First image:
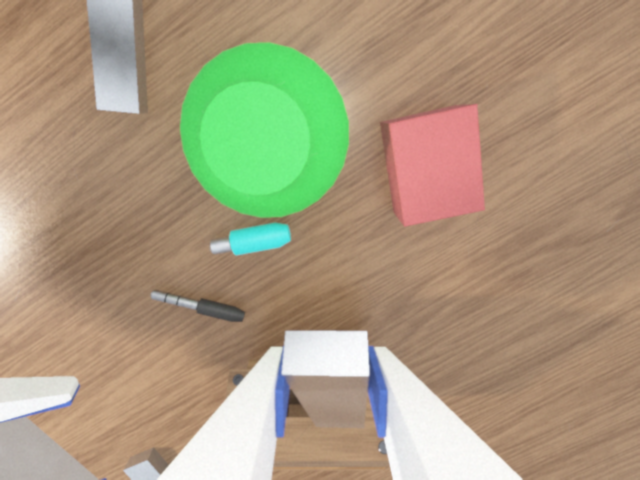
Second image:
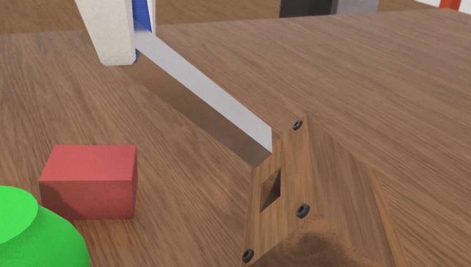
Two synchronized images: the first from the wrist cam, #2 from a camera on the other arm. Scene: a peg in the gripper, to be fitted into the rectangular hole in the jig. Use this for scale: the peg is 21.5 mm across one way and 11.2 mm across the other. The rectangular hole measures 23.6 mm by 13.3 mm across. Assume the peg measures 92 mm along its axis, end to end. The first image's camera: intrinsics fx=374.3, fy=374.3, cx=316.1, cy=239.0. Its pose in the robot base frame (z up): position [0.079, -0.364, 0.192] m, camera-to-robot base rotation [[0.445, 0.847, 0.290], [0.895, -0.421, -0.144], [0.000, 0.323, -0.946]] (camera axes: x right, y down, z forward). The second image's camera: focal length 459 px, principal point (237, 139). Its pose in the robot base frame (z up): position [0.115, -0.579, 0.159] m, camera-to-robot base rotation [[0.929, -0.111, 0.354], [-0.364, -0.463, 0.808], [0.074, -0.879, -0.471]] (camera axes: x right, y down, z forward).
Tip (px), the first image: (340, 414)
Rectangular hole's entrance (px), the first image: (307, 402)
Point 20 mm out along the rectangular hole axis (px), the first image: (306, 393)
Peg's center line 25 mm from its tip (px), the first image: (337, 403)
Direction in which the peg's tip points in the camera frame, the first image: [0.09, 0.56, 0.83]
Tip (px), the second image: (263, 147)
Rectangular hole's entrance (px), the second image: (270, 189)
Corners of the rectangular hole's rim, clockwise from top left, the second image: (261, 183), (280, 166), (280, 195), (259, 213)
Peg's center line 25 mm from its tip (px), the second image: (222, 116)
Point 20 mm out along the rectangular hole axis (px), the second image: (236, 162)
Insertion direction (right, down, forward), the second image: [0.75, 0.61, 0.25]
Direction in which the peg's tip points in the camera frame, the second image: [0.75, 0.57, 0.33]
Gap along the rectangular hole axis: 11.5 mm
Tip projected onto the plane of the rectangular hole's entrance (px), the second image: (281, 162)
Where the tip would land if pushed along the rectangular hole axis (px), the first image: (338, 418)
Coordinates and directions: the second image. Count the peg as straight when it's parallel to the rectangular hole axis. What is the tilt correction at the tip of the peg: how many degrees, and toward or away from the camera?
5° toward the camera
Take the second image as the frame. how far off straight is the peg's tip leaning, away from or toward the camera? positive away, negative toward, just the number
+5°
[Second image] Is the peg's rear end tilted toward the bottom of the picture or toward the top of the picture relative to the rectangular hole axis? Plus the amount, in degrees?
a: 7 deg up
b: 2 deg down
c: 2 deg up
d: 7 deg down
b
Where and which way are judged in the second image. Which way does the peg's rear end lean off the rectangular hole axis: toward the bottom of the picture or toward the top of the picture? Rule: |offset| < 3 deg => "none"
none
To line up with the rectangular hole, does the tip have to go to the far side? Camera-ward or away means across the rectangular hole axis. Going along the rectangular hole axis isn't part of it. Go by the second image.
No
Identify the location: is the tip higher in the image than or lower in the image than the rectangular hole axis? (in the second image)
Higher
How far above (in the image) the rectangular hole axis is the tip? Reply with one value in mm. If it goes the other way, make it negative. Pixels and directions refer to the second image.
12.8
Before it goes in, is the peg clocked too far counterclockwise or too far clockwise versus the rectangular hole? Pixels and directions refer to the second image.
clockwise
